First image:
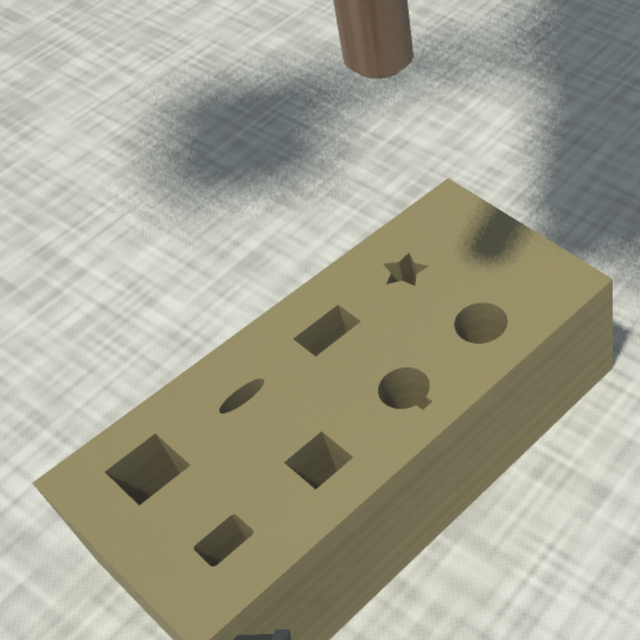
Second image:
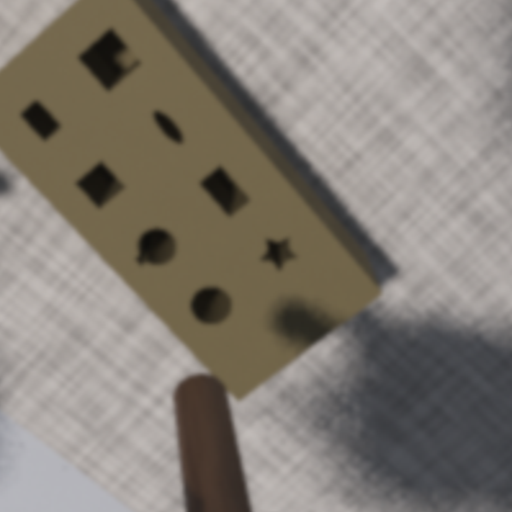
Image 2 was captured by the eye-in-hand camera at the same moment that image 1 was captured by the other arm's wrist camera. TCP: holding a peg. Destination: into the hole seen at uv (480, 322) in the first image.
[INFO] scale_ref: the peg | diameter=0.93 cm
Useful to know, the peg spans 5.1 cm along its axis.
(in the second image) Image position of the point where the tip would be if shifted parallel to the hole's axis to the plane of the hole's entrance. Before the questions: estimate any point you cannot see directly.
(205, 272)

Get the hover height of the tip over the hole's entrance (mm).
57

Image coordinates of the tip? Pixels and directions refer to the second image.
(199, 393)

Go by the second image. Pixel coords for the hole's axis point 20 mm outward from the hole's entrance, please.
(210, 343)

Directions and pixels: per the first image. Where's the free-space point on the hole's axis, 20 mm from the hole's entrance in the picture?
(469, 244)

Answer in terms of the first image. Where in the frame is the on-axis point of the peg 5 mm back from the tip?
(374, 31)

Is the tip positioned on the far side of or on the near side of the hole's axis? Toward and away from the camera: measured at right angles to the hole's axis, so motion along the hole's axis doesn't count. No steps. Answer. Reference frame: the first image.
near side

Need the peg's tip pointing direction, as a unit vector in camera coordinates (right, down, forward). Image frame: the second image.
[-0.11, -0.38, 0.92]

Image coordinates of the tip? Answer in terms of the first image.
(379, 66)

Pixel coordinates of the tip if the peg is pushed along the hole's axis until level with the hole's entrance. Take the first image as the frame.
(435, 334)

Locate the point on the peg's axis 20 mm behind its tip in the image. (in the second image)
(210, 462)

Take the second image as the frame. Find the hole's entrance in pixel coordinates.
(211, 305)

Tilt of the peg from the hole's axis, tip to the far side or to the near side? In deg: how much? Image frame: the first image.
5.9° to the near side

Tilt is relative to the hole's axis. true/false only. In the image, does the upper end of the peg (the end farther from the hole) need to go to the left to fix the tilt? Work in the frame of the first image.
true

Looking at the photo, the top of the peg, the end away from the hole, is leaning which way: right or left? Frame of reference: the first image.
right

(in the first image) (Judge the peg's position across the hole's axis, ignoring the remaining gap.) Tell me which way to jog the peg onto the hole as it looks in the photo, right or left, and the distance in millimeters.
Right, 8 millimeters

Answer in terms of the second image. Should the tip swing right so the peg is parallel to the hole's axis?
yes

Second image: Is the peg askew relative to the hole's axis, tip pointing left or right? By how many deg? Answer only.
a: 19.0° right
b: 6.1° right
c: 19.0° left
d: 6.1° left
d

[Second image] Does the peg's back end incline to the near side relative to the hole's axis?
no

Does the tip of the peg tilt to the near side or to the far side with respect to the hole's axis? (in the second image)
near side

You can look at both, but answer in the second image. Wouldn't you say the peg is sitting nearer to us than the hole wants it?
Yes

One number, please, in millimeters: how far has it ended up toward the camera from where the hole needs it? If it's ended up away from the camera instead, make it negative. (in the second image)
+8 mm
